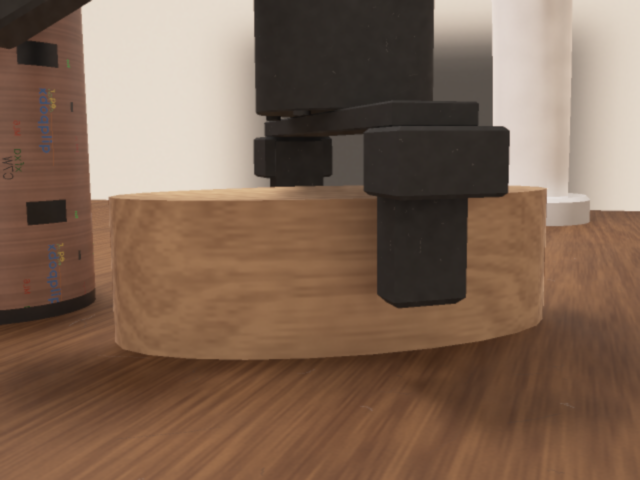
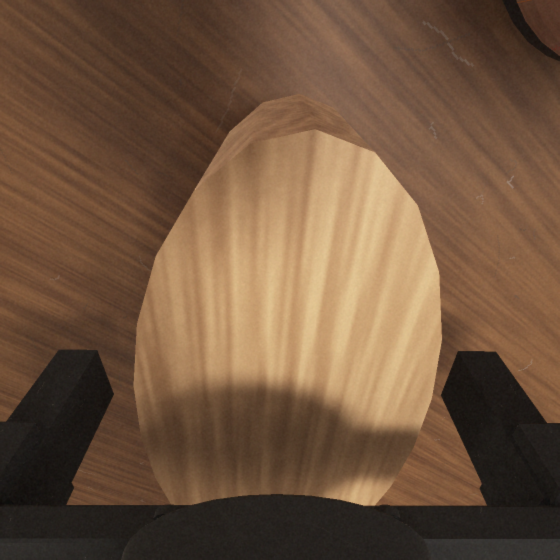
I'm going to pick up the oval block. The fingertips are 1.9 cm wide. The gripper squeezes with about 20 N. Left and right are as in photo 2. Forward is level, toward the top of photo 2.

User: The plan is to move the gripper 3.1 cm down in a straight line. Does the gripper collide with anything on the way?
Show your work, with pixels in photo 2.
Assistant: Path of the gripper's tip: (277, 369) to (278, 306)
Height above the table: 1.9 cm to -1.1 cm
After 1.9 cm, the body of the gripper hits the oval block at (400, 467).
Answer: Yes
